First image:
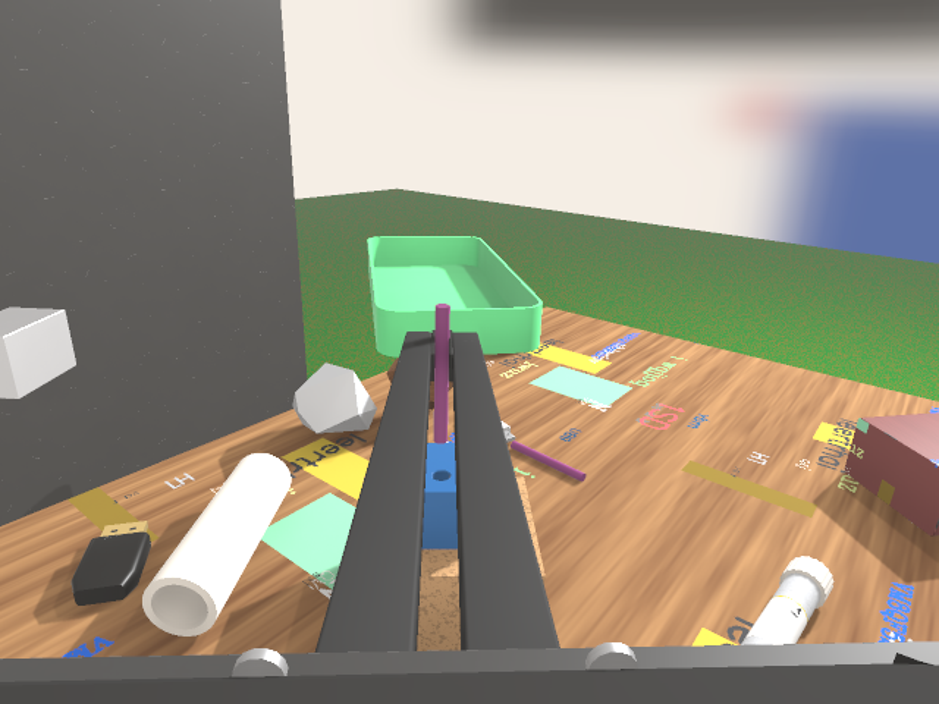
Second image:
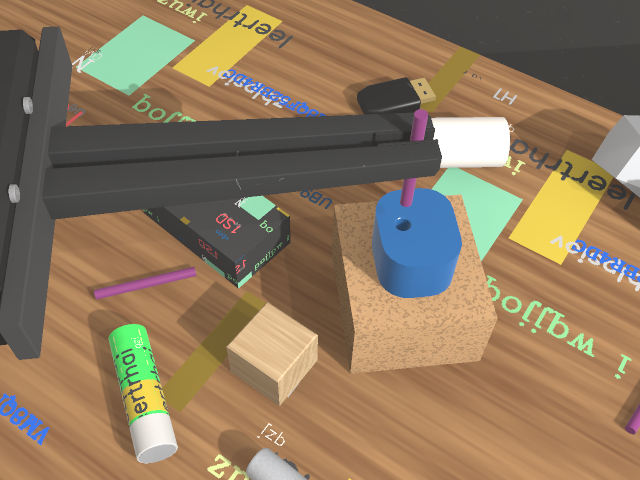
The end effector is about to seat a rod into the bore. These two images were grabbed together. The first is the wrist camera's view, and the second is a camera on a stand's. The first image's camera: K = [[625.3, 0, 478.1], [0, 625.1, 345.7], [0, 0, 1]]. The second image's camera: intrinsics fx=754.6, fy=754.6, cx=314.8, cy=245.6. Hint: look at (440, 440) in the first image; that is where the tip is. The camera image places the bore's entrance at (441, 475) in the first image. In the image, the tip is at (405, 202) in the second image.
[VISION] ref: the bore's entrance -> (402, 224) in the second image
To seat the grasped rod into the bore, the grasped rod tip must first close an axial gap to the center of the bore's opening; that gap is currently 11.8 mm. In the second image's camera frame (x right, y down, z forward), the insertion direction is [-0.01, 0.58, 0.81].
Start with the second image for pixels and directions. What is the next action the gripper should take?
It's lined up and straight, so guide it straight in.
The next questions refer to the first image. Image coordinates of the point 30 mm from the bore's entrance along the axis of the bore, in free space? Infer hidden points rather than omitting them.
(442, 383)
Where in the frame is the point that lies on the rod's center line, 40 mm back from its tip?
(442, 308)
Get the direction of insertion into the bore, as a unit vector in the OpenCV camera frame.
[-0.03, 0.93, 0.35]
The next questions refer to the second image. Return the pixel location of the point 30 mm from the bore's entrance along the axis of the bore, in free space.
(412, 166)
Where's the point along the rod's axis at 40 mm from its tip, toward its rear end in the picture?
(420, 116)
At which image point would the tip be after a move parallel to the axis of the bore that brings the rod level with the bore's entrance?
(402, 223)
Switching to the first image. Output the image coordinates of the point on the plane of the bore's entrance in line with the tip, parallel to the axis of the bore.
(440, 475)
